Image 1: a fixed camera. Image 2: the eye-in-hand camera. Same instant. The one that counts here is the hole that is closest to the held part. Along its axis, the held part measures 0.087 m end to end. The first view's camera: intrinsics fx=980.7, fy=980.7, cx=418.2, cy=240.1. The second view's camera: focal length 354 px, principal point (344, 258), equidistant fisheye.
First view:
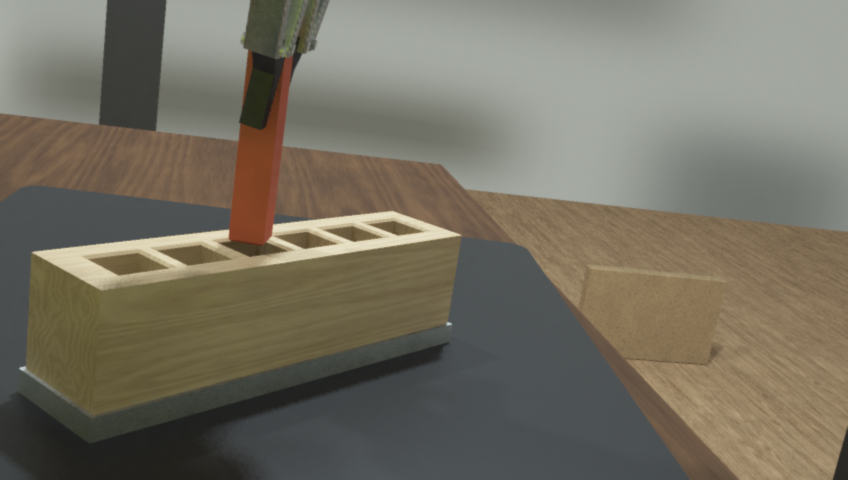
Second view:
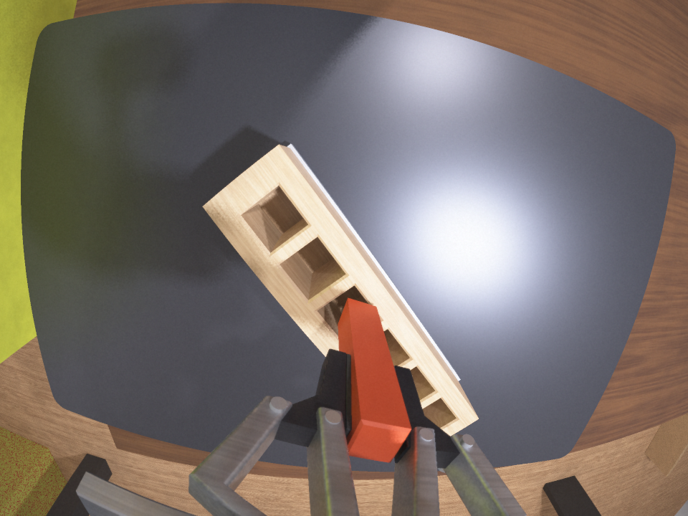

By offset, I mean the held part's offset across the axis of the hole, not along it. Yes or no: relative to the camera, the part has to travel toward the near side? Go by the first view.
Yes
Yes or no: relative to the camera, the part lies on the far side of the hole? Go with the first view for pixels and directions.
Yes
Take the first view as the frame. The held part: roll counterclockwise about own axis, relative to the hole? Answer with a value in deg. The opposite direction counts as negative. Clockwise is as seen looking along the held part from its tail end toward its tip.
35
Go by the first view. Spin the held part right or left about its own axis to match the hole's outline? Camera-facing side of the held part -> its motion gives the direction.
left
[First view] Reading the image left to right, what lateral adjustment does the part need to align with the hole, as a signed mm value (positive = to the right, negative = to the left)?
+2 mm
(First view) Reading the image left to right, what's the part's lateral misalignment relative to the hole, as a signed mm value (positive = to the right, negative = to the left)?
-2 mm
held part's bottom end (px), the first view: (250, 239)
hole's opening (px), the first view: (253, 245)
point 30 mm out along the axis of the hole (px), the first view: (261, 174)
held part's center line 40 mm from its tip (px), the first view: (260, 145)
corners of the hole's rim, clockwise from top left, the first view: (214, 240), (257, 235), (292, 249), (250, 255)
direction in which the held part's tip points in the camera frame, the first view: [-0.15, 0.95, 0.26]
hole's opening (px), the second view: (349, 316)
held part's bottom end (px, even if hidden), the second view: (356, 314)
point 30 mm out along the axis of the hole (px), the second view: (352, 346)
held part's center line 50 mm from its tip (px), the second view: (365, 371)
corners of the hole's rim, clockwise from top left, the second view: (316, 311), (354, 286), (380, 320), (343, 343)
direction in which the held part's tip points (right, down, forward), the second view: [-0.03, -0.27, 0.96]
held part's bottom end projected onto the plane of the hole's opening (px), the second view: (356, 313)
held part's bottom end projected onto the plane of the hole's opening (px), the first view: (249, 242)
